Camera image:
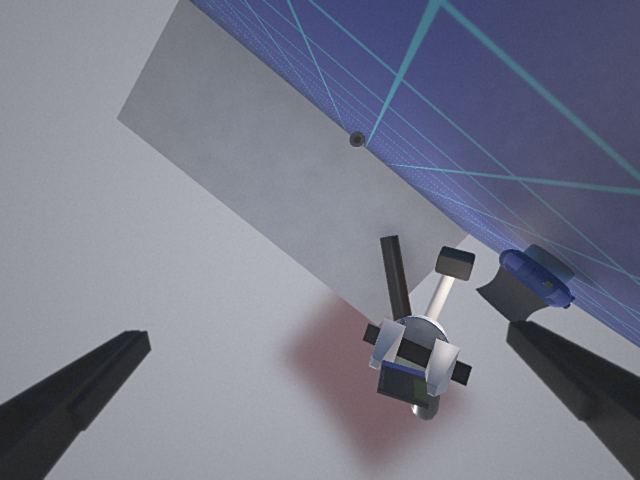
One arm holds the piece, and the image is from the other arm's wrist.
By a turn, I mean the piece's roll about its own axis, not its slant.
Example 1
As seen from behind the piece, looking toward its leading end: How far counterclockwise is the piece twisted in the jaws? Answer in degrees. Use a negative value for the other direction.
-4.6
